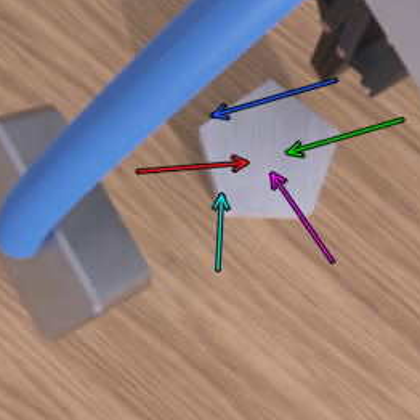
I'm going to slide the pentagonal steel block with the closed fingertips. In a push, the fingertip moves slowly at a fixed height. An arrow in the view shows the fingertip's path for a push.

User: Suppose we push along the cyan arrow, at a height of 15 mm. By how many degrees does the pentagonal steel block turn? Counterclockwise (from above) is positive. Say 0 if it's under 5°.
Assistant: -18
